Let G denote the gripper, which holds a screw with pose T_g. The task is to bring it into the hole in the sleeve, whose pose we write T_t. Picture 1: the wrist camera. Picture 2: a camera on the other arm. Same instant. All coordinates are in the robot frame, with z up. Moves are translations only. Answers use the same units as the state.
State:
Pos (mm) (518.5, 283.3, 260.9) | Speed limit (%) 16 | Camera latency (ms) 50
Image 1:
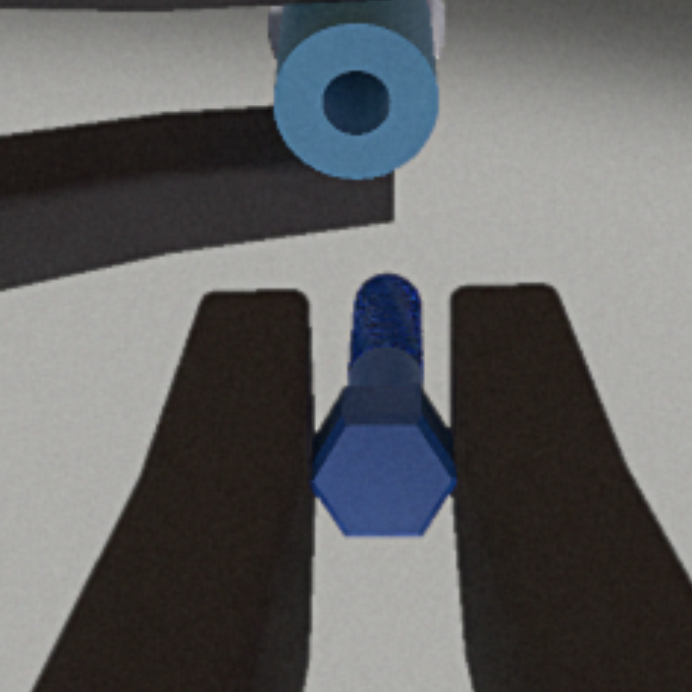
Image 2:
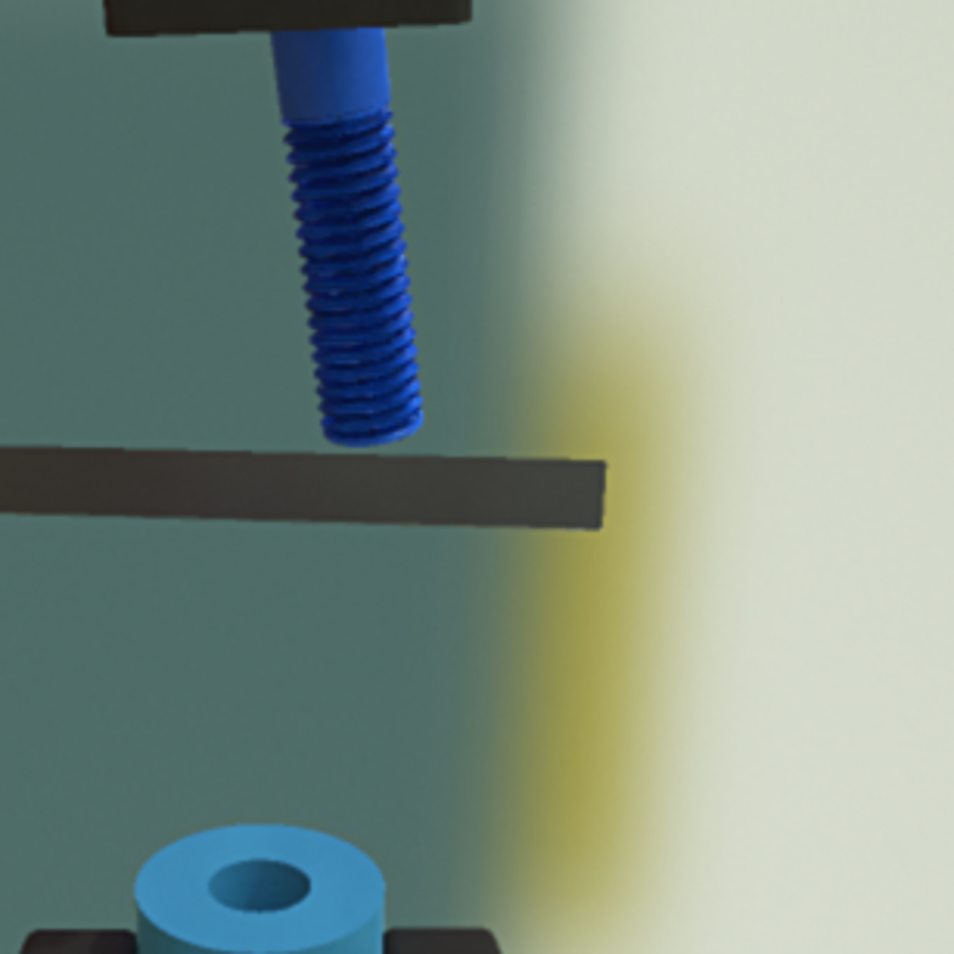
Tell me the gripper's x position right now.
518.5 mm

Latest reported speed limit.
16%

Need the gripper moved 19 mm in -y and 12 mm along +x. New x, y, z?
(530.5, 264.3, 260.9)
